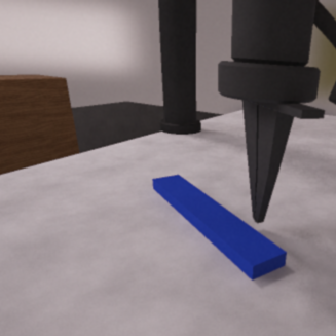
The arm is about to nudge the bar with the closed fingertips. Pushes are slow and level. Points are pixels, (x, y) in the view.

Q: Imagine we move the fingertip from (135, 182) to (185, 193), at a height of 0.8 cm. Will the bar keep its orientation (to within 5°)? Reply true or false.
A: false

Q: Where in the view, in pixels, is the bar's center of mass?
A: (205, 213)

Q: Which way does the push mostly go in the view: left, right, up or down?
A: right
